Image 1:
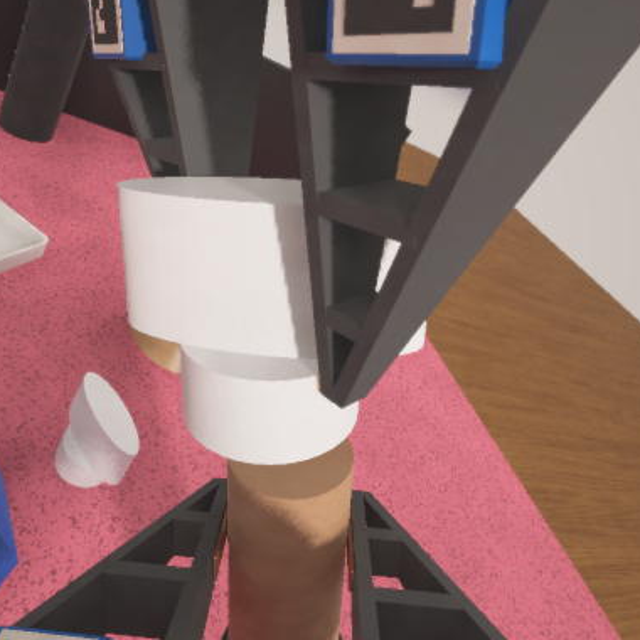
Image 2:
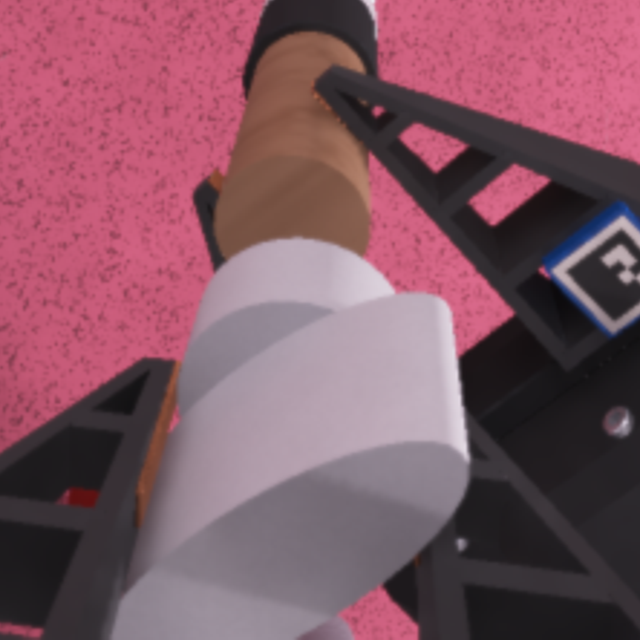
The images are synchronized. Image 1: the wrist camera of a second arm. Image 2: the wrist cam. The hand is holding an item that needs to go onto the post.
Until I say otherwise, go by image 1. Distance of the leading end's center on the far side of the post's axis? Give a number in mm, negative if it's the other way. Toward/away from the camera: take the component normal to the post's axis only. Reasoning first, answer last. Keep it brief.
Image 1: leading end at (270, 404), post at (290, 450)
Image 2: leading end at (301, 331), post at (291, 227)
Let g be the gap along the axis, d the offset away from image 1's camera, and s the offset to the right in image 1
s ≈ -4.0 mm
In image 1 it looks 7.5 mm out along the axis: 0.76 g + 0.65 d + 0.01 s = 7.5
In image 2 it looks 14.4 mm out along the axis: 0.52 g - 0.49 d - 0.7 s = 14.4
Solving: g = 15.8 mm, d = -6.9 mm
Answer: -6.9
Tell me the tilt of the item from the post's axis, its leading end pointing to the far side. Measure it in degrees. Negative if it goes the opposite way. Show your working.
If it were straight, the item would be seen about 54° from end-on
It's seen about 55° from end-on
Its back end leans 55 - 54 = 1° to the far side, so its leading end points to the near side
Answer: -1
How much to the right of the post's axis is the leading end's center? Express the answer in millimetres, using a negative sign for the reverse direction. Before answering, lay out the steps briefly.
Leading end at (270, 404), post at (290, 450)
Gap along the axis ≈ 15.8 mm
Pushed straight on, it lands at (269, 474)
Its miss has a component of 20.7 px left
Scale that way ≈ 5.12 px/mm
Offset = 20.7 / 5.12 = 4.0 mm
Answer: -4.0
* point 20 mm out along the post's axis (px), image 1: (293, 363)
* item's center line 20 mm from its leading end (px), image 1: (271, 302)
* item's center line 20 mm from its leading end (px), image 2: (288, 433)
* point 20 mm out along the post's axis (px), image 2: (281, 303)
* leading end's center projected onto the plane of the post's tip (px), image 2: (307, 269)
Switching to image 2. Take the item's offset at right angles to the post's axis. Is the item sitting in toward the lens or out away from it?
out
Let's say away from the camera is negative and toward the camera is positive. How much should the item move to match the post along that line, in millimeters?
+7.3 mm
